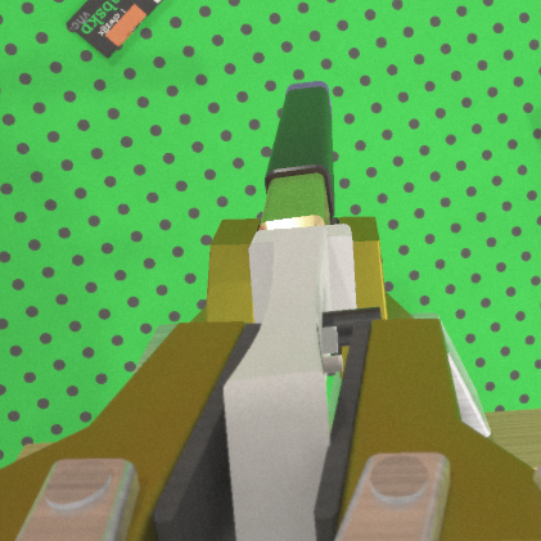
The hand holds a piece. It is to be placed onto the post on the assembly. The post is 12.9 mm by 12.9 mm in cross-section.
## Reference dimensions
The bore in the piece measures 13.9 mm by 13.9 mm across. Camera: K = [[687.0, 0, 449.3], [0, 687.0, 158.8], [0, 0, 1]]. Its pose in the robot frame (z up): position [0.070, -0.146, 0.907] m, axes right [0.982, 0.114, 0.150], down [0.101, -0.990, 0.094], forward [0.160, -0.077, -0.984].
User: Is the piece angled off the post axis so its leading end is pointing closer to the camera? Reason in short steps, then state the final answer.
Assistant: If it were straight, the piece would be seen about 27° from end-on
It's seen about 17° from end-on
Its back end leans 27 - 17 = 10° closer to the camera, so its leading end points farther from the camera
So: No

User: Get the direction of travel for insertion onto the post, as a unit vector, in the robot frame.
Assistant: [-0.05, 0.21, -0.98]

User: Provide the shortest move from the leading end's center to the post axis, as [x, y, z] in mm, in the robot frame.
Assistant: [-2.3, -2.0, -0.3]

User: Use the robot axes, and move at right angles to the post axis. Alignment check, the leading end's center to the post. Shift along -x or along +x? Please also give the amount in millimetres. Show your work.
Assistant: Move right ≈ -2.4 mm, along [1.00, 0.02, -0.04]
Move farther from the camera ≈ 2.0 mm, along [0.01, -0.98, -0.21]
x: -2.4 × 1.0 + 2.0 × 0.01 = -2.4 mm
So: 2.4 mm -x

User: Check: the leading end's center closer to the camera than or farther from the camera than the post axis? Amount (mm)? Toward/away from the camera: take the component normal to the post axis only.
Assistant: 2.0 mm closer

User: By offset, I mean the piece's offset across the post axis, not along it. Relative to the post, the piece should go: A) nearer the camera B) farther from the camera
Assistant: B

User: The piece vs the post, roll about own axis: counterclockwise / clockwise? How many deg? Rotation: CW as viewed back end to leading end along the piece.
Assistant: 4° clockwise
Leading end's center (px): [305, 272]
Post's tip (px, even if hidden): [294, 251]
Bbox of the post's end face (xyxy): [268, 227, 321, 275]
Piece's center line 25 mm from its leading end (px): [300, 321]
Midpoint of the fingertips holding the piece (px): [313, 378]
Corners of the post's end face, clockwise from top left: [268, 234], [314, 227], [321, 268], [275, 275]
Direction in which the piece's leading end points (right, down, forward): [-0.17, -0.13, 0.98]
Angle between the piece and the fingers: 14°
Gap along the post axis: 12.8 mm
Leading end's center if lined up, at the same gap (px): [292, 281]
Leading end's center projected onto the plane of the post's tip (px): [307, 243]
